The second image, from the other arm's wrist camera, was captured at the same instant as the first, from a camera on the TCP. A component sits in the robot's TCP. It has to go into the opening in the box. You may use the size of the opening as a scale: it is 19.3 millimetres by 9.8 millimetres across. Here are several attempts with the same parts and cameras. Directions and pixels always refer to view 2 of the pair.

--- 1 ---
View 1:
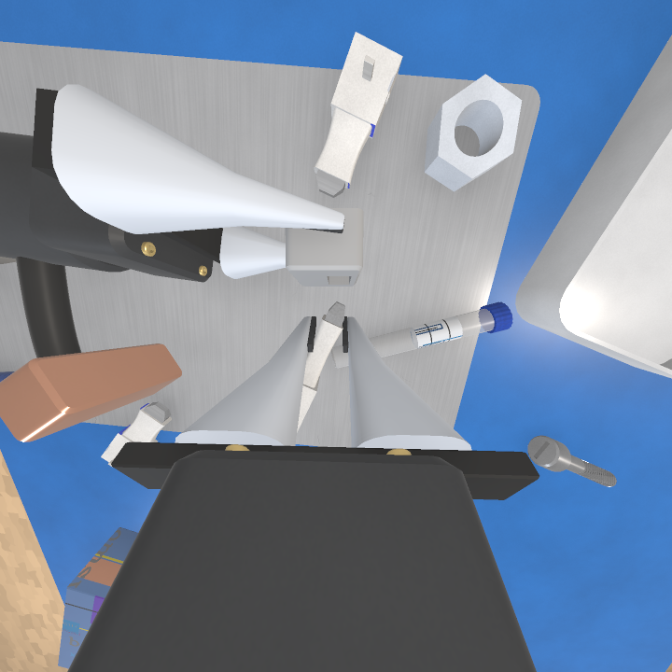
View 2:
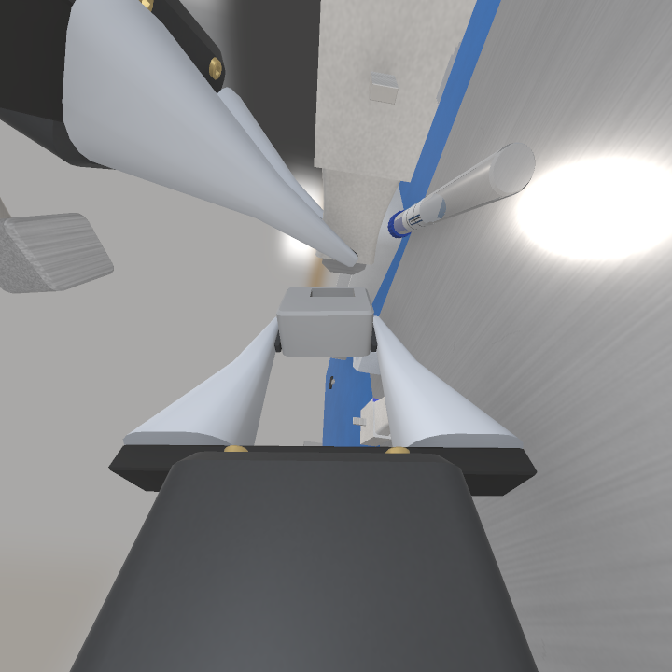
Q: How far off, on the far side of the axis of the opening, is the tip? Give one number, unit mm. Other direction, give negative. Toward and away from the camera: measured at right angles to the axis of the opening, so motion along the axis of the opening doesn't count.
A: +1.0
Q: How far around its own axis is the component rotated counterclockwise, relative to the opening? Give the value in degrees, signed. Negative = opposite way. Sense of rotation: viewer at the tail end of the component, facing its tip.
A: -2

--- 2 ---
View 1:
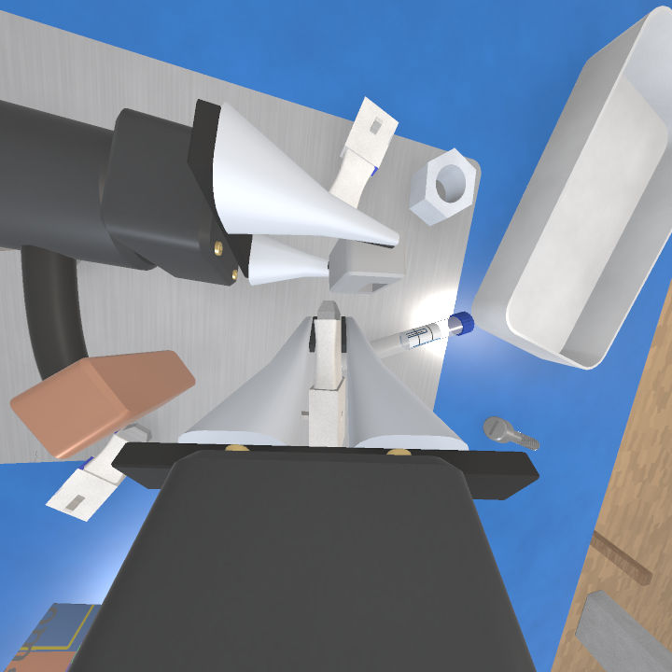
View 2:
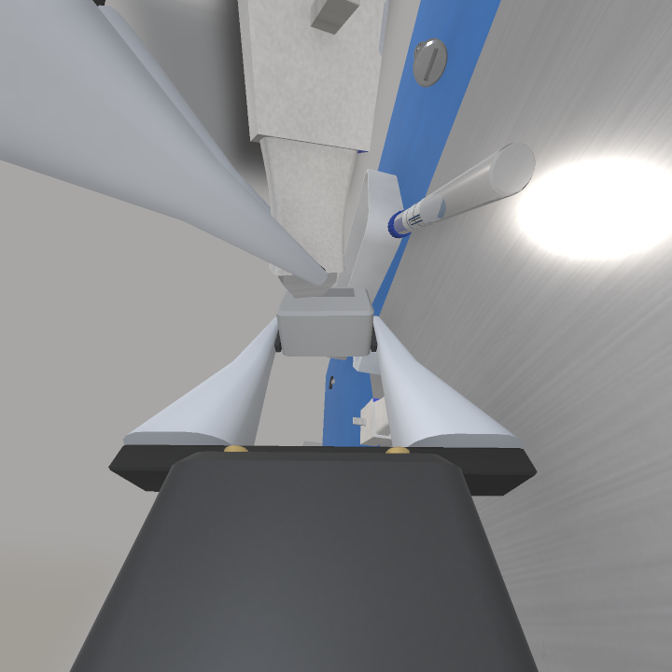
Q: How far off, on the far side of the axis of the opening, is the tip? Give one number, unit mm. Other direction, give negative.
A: -23.8
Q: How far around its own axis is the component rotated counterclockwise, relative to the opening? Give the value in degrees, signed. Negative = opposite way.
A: +24

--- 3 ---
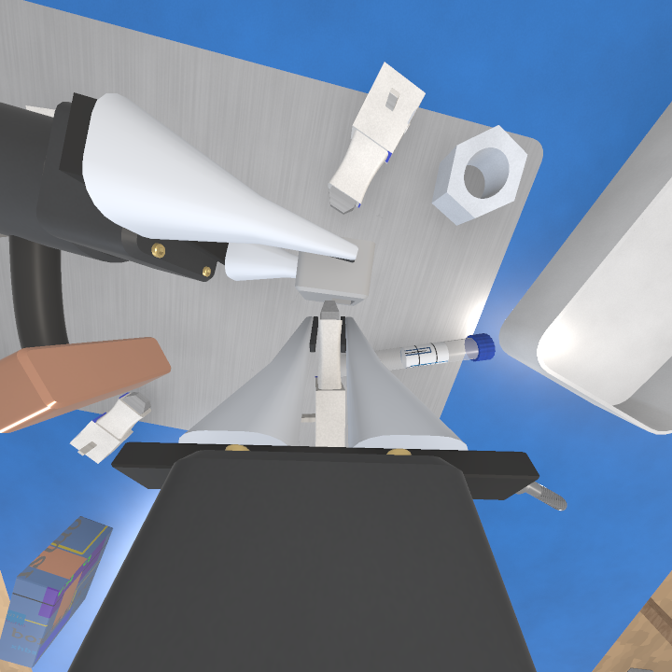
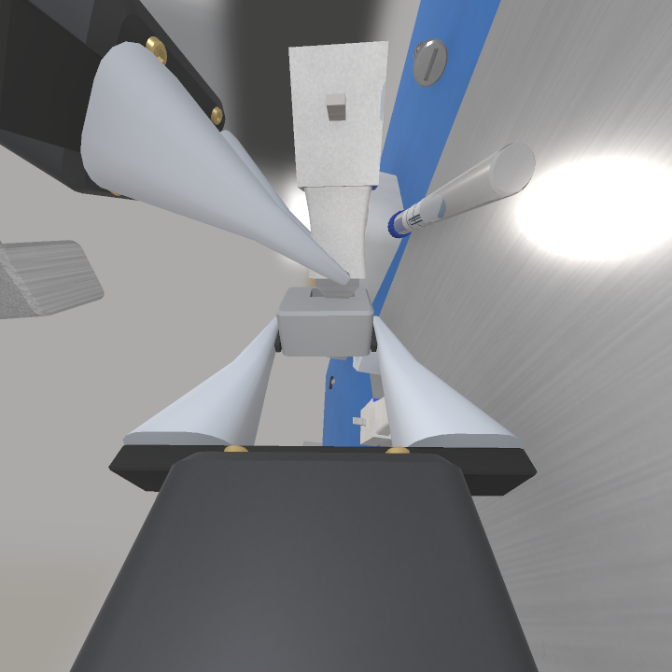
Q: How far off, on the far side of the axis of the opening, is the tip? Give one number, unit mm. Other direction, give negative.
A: -6.0
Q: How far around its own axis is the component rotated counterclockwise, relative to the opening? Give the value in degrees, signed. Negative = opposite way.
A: -3

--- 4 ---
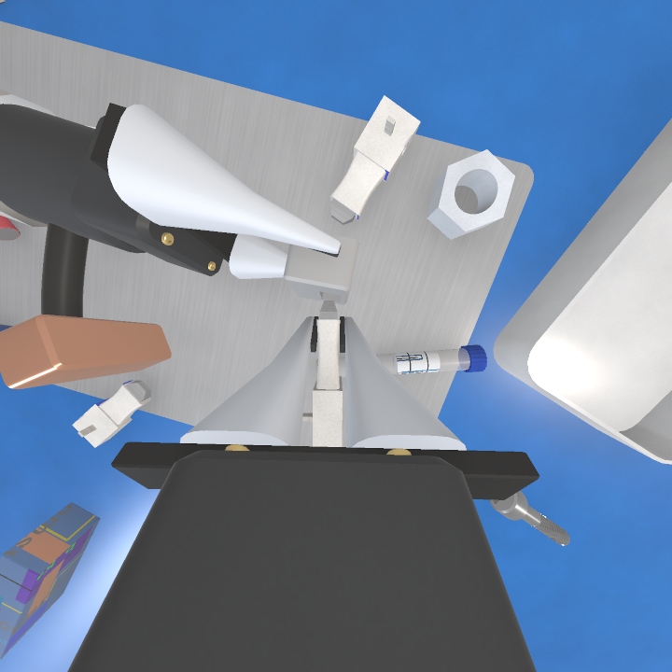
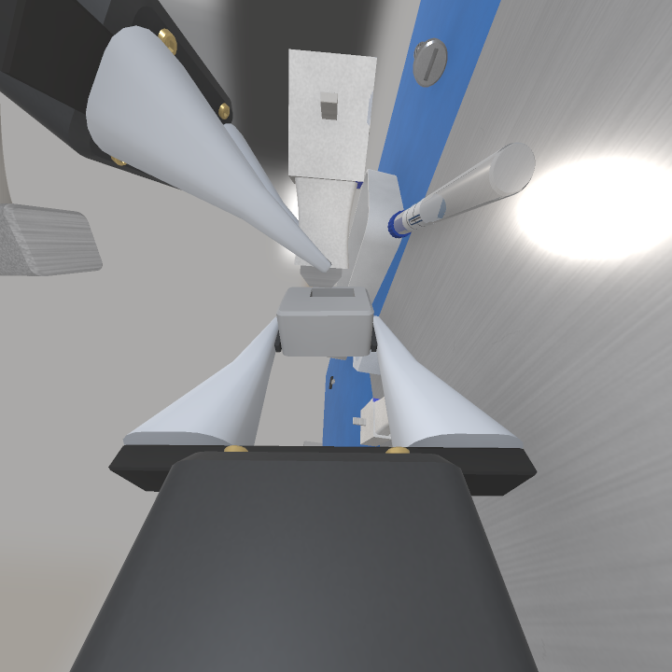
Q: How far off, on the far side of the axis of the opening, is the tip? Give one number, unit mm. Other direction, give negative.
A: +0.3
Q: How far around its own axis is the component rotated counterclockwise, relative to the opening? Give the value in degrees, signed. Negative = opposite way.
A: 0
